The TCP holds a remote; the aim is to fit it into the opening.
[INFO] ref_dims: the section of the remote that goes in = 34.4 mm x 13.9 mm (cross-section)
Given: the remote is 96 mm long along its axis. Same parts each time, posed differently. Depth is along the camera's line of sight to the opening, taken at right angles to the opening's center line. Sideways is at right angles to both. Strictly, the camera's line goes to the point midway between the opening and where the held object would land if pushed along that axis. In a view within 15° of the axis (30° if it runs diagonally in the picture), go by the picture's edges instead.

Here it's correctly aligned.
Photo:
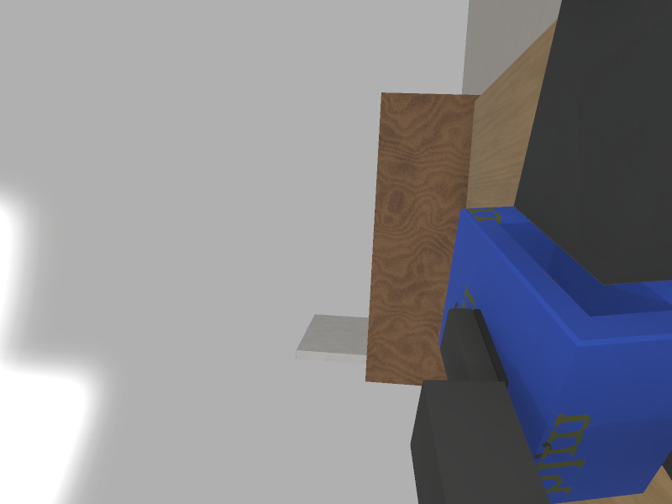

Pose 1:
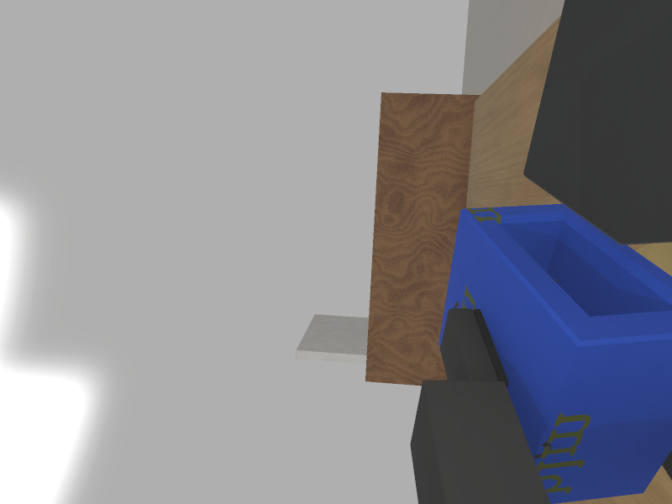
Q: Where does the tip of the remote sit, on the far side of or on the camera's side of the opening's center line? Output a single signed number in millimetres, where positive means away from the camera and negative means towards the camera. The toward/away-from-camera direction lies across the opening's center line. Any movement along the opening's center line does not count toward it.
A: +0.5
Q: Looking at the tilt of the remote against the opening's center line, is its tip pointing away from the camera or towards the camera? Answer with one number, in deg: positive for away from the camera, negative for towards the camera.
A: -0.1
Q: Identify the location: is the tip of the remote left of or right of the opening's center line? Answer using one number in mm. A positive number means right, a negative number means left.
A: +0.4
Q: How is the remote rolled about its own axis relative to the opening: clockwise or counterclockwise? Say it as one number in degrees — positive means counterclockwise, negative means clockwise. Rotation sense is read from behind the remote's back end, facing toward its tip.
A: 0.0
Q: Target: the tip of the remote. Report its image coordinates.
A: (594, 204)
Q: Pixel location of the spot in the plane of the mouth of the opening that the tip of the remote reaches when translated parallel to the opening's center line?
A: (577, 253)

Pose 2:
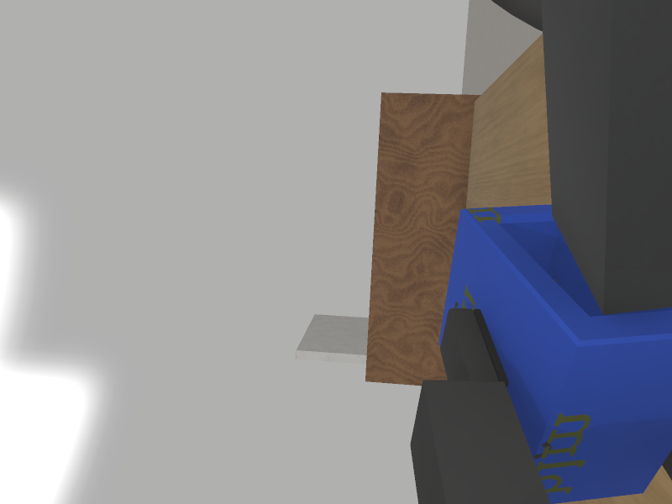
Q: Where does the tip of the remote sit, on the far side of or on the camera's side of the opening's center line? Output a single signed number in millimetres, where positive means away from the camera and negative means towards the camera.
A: -3.2
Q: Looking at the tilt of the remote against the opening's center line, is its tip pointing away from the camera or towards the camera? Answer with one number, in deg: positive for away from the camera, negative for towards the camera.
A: +12.5
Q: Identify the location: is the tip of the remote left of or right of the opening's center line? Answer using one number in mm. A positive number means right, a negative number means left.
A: +6.3
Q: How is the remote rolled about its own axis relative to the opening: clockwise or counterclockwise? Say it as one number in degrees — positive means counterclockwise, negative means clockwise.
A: -15.6
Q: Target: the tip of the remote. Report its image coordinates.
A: (611, 254)
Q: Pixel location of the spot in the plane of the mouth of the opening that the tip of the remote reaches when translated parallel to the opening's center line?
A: (605, 268)

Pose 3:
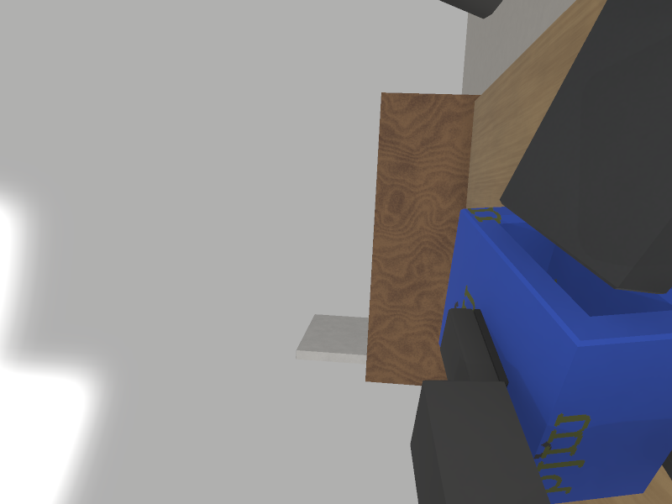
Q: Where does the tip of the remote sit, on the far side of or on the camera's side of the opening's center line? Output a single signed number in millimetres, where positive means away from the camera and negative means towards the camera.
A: -4.6
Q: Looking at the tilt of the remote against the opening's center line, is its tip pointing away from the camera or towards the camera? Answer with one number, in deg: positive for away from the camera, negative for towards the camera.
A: -11.3
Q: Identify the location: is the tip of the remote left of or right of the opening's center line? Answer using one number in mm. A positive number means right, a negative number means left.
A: -1.6
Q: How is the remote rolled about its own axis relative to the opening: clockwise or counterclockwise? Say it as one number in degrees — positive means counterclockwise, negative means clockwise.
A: +10.6
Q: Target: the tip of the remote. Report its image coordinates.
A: (570, 243)
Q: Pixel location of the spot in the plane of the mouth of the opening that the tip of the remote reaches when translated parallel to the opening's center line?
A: (565, 260)
